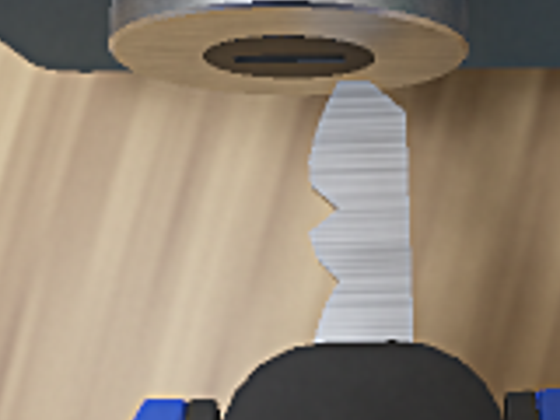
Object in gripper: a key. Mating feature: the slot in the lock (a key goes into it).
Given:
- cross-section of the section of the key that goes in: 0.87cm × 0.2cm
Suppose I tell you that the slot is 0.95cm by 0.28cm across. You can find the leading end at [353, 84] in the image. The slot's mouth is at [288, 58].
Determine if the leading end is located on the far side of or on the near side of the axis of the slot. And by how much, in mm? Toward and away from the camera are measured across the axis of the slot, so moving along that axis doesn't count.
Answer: far side, 1.2 mm
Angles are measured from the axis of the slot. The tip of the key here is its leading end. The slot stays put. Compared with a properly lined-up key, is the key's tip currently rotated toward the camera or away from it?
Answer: The tip is rotated 6° away from the camera.
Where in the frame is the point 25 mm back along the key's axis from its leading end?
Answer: [360, 377]
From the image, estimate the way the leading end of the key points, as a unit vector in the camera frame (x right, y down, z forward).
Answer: [-0.03, -0.97, 0.24]
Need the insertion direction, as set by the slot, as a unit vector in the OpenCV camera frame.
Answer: [0.00, -0.99, 0.13]
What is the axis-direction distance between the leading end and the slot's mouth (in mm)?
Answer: 2.0 mm
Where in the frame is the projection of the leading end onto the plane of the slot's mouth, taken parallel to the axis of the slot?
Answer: [353, 62]
